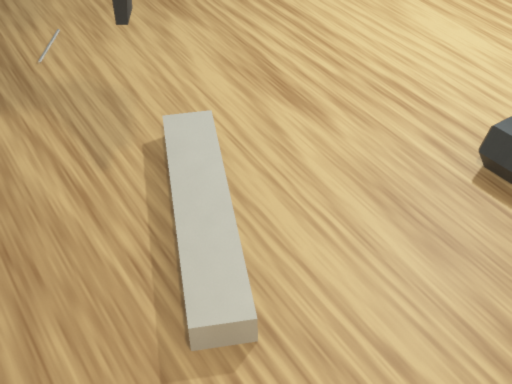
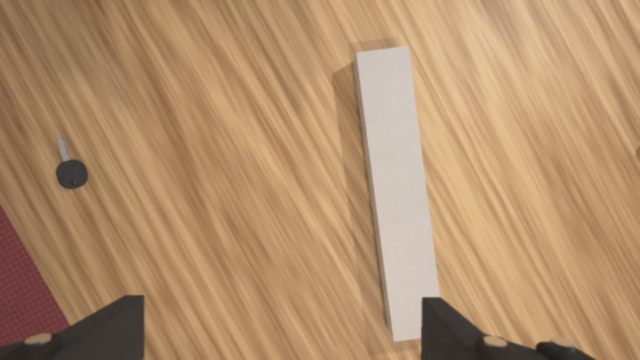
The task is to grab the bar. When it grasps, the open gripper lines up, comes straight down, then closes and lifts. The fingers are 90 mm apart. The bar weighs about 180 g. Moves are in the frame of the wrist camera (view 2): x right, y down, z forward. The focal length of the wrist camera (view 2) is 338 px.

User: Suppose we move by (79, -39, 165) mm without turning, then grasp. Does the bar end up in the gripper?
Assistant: Yes.
